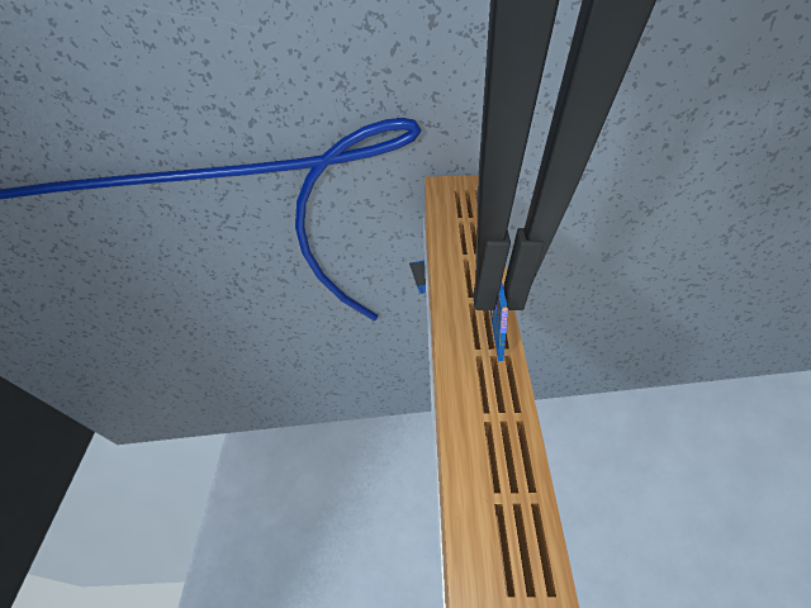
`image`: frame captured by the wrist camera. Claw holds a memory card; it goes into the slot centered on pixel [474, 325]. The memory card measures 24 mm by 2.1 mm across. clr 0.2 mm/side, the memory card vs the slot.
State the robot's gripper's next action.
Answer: Tilt the memory card's rear end 4.6° right, pivoting on its leading end. Move the memory card 9.5 mm left and 4.5 mm away from the camera. Then push it straight in.
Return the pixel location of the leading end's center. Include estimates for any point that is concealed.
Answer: (496, 336)
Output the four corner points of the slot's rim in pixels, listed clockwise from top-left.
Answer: (468, 303), (474, 303), (480, 349), (474, 349)
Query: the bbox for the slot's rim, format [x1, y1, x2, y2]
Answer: [468, 303, 480, 349]
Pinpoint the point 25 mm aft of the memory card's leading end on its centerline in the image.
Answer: (498, 295)
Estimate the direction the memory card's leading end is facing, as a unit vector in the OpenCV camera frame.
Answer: [0.12, 0.66, 0.74]
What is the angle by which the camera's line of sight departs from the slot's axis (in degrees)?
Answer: 38.1°
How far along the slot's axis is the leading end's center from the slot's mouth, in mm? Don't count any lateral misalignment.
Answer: 1.1 mm
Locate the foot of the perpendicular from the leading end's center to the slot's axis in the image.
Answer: (474, 323)
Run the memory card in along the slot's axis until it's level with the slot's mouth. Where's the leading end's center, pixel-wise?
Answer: (496, 338)
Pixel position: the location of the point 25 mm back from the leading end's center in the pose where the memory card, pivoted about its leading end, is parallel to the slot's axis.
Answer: (504, 295)
